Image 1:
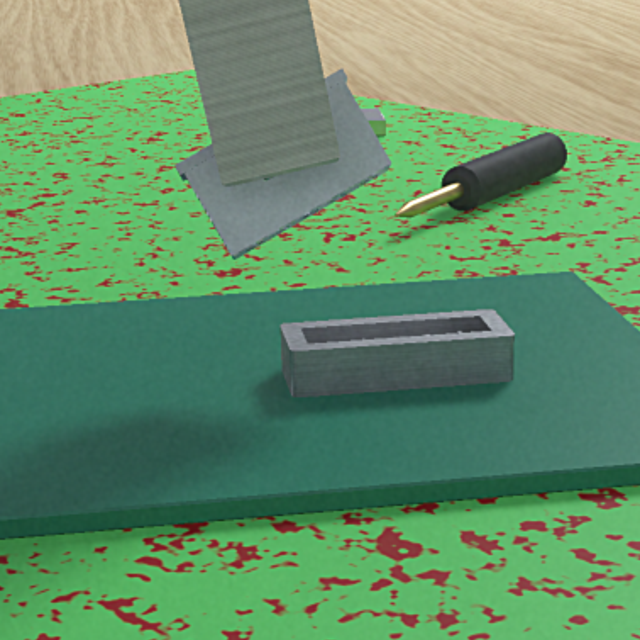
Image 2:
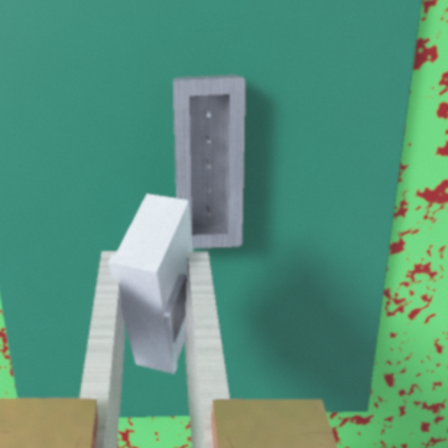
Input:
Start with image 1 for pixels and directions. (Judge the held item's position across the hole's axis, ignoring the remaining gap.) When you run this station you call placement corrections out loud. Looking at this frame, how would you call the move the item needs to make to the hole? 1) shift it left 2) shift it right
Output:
2

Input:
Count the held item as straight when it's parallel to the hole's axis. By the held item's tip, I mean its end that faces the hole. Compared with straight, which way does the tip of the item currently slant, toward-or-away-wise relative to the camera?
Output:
Toward the camera

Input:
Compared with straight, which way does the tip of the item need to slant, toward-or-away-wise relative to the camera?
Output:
Away from the camera

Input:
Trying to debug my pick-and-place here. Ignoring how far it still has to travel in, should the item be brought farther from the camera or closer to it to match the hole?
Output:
Closer

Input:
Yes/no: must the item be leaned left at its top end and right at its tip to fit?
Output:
no

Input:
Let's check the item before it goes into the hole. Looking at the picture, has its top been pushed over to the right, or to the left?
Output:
Left

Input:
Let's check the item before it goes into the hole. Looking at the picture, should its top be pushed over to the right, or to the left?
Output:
Right
